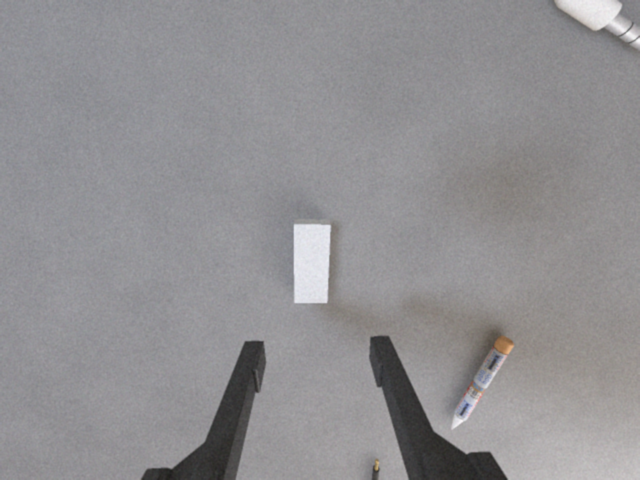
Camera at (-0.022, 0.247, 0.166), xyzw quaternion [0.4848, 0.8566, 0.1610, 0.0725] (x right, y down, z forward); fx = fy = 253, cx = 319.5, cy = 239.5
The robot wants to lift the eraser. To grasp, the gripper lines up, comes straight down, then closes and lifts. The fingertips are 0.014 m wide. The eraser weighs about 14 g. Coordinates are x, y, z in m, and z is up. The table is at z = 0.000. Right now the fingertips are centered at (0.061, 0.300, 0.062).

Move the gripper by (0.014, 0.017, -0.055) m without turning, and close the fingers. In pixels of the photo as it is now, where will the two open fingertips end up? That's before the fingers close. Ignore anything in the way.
(289, 316) and (361, 313)

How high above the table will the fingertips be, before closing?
0.007 m

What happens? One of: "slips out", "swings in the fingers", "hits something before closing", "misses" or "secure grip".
misses
